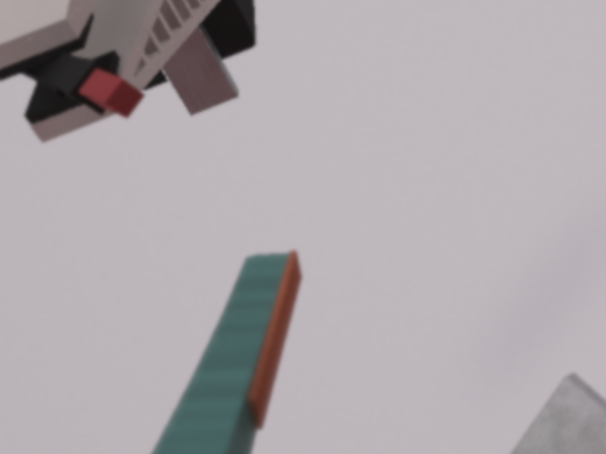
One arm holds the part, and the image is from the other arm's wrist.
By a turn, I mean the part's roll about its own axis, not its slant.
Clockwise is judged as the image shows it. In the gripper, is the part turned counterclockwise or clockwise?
counterclockwise
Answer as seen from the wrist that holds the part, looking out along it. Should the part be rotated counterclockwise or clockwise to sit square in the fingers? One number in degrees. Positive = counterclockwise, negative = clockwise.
20.0
